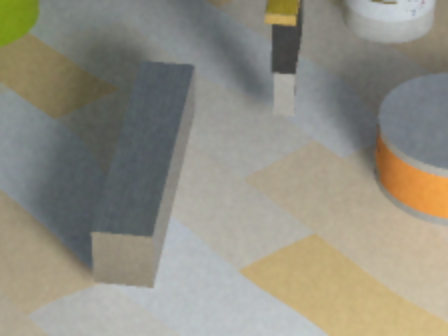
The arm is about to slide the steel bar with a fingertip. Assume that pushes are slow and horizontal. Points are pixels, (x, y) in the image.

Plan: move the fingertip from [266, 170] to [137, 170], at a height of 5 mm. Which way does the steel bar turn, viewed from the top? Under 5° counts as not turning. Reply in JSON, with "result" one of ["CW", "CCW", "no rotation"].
{"result": "CCW"}

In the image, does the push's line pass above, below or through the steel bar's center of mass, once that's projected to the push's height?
Above it

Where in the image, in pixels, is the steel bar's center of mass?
[146, 168]

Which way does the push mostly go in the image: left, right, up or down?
left
